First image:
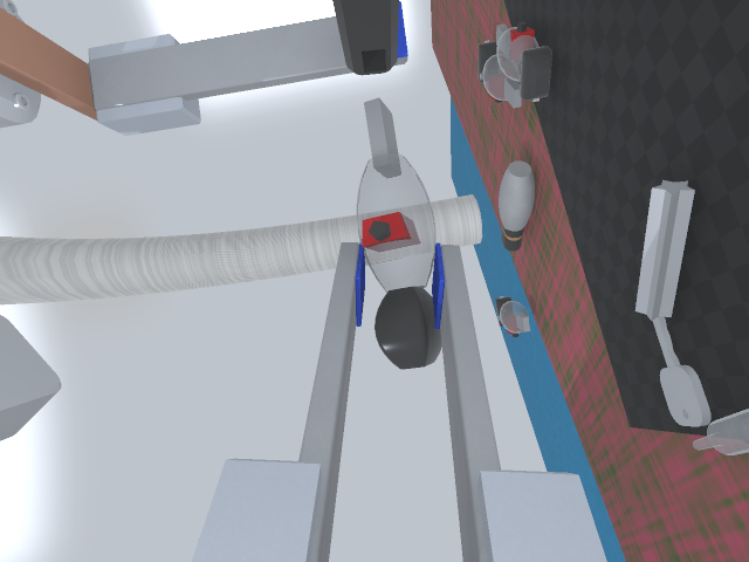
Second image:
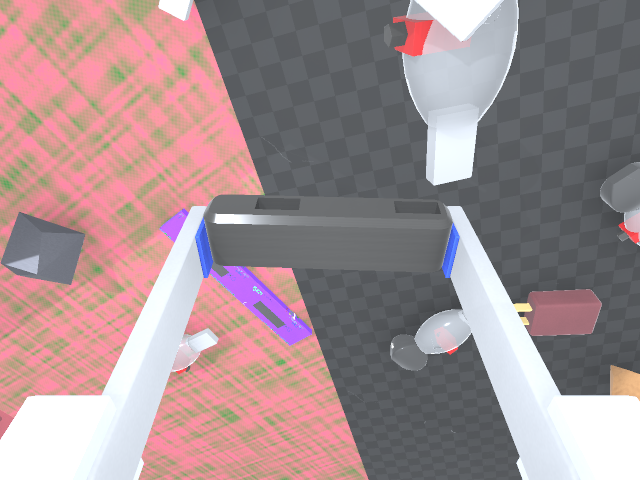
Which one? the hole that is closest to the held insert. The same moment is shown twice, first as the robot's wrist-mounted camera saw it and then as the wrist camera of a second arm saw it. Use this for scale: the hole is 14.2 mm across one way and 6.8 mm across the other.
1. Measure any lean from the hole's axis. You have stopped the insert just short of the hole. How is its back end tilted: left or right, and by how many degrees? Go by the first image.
Right, 4°
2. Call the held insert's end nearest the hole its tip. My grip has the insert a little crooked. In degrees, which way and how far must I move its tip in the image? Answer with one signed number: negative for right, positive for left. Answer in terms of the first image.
-4°
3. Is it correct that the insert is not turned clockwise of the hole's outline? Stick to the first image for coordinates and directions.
Yes
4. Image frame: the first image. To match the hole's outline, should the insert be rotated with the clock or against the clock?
with
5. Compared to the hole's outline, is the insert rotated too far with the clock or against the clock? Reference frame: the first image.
against
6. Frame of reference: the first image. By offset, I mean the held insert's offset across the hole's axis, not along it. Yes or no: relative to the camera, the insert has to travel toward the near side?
Yes
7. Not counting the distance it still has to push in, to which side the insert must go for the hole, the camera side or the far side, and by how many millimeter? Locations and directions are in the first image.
To the camera side, 7.9 mm.
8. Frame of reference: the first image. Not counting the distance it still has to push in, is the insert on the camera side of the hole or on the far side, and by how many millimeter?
On the far side, 7.9 mm.
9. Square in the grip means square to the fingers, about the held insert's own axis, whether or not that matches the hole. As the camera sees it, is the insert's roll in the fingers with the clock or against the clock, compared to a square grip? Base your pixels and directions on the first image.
against the clock
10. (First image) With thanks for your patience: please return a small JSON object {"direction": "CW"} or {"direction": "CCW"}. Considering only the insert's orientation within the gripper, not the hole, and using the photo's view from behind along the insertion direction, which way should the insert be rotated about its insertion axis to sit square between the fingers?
{"direction": "CW"}
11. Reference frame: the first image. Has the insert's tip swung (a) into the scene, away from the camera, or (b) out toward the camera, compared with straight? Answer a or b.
a
